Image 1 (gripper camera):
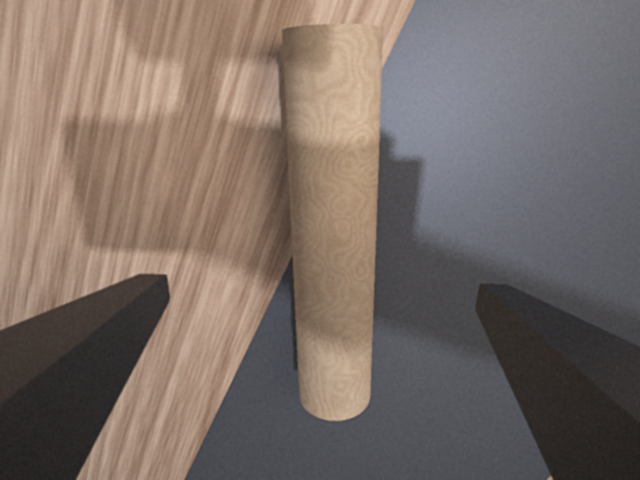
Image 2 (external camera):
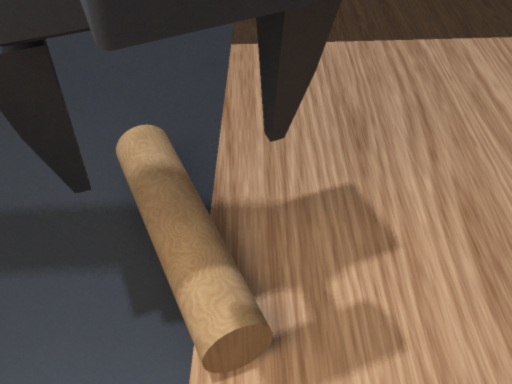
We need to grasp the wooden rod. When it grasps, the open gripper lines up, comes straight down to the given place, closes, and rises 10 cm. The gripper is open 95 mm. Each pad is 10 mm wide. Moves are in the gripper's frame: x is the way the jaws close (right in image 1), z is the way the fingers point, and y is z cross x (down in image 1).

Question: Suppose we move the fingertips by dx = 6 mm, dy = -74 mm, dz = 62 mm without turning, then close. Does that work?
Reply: Yes

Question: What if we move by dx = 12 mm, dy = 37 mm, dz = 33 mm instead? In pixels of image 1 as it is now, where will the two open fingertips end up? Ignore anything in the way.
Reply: (235, 326) and (464, 333)

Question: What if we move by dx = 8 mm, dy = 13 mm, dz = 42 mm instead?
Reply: (228, 266) and (457, 272)

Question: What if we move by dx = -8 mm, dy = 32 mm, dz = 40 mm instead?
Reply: (192, 305) and (413, 312)

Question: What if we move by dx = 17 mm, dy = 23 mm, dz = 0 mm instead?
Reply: (229, 350) and (518, 359)
